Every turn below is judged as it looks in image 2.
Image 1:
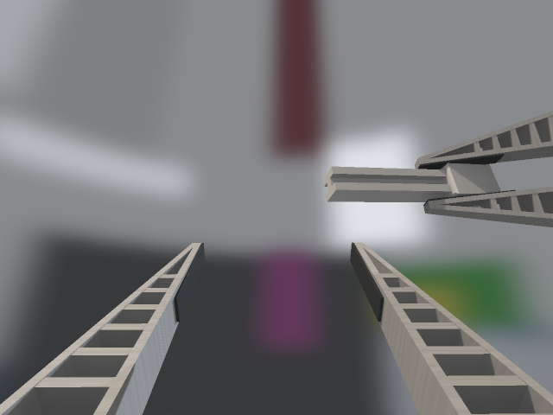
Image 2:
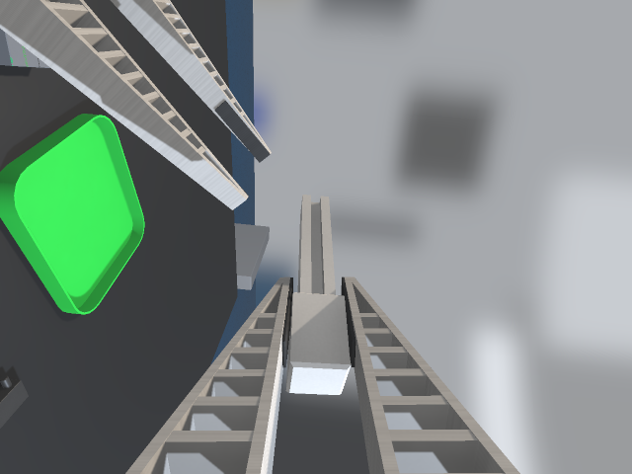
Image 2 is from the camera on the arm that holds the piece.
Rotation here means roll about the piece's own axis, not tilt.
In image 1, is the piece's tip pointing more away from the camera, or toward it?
Toward
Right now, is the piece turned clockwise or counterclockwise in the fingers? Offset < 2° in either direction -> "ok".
Clockwise
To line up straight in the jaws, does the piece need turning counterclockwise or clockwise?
Counterclockwise
